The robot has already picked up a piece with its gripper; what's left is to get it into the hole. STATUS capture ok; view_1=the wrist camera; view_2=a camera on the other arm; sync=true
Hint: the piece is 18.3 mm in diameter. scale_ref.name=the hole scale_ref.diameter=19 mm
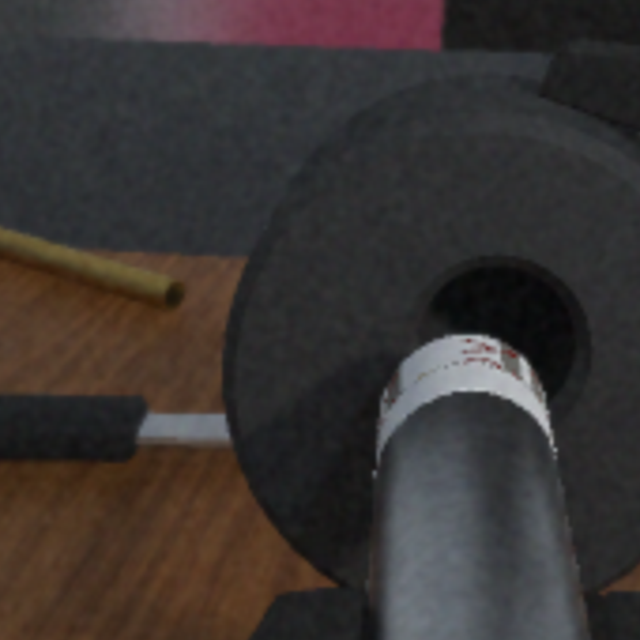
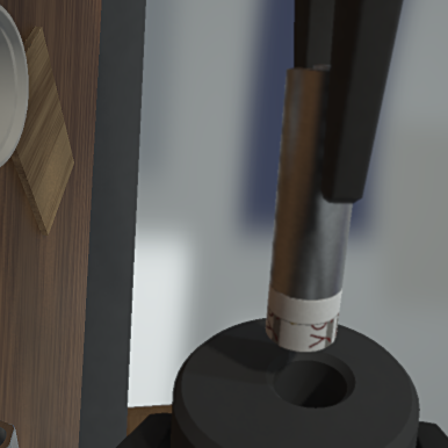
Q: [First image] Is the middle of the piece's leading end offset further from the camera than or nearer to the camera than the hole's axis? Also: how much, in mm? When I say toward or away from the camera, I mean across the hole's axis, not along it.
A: 3 mm further

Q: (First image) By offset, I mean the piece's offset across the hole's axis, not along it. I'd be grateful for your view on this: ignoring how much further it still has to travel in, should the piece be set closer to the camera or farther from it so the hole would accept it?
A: closer

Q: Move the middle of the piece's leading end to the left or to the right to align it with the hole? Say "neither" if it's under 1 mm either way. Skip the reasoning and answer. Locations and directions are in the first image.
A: Right

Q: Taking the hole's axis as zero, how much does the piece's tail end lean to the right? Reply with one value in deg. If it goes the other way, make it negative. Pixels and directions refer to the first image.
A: 4

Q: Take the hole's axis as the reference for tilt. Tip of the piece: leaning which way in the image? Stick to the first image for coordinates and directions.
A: Left
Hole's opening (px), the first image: (495, 351)
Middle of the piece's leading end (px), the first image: (463, 416)
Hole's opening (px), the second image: (310, 375)
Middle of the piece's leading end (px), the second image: (301, 330)
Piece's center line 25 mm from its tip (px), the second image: (310, 238)
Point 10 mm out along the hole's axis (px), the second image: (313, 339)
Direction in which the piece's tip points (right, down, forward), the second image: [-0.09, 0.97, 0.21]
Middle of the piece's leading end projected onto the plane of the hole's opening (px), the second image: (297, 368)
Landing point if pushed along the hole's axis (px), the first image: (466, 372)

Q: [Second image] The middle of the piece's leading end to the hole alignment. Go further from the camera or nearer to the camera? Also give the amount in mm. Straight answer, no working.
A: 2 mm nearer

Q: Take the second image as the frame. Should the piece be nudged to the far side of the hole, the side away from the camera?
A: No
